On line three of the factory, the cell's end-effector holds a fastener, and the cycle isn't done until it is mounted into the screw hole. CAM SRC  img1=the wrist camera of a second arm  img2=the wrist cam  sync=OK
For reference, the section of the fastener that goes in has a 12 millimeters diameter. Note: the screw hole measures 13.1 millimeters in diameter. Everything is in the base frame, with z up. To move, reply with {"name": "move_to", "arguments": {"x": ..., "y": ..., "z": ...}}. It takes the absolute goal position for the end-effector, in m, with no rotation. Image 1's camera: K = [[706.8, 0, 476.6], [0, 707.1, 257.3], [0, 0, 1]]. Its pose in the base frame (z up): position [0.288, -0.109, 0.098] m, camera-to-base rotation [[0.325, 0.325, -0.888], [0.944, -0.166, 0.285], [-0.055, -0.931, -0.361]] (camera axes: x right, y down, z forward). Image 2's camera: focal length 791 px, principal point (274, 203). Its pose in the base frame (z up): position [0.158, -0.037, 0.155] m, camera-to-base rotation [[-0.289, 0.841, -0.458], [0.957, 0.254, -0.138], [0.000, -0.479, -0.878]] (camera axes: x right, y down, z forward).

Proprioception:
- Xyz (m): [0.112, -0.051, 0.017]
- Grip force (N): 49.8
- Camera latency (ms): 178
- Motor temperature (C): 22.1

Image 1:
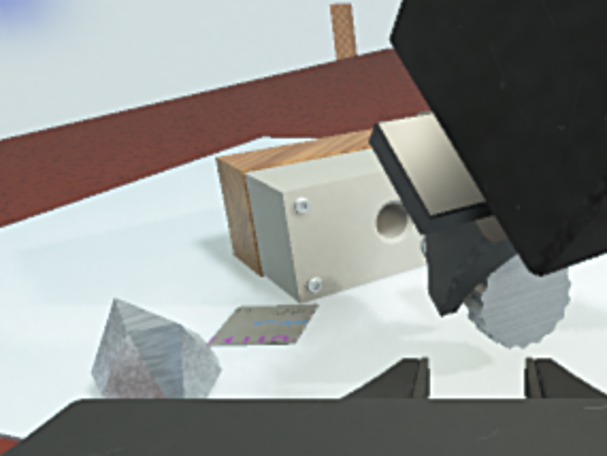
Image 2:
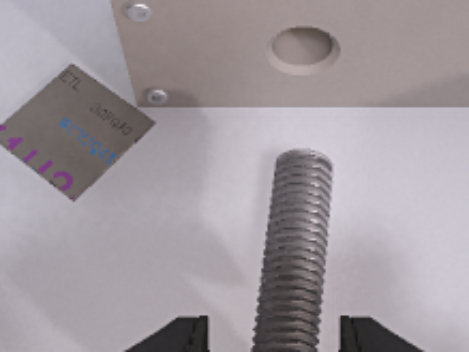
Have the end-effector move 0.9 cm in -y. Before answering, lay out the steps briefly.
Now at [0.112, -0.051, 0.017]
Move by [0.000, -0.009, 0.000]
x: 0.112 + 0.000 = 0.112
y: -0.051 - 0.009 = -0.060
z: 0.017 + 0.000 = 0.017
So: {"name": "move_to", "arguments": {"x": 0.112, "y": -0.060, "z": 0.017}}

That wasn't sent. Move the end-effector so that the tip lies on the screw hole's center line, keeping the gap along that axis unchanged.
{"name": "move_to", "arguments": {"x": 0.112, "y": -0.051, "z": 0.018}}

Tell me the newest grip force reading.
49.8 N
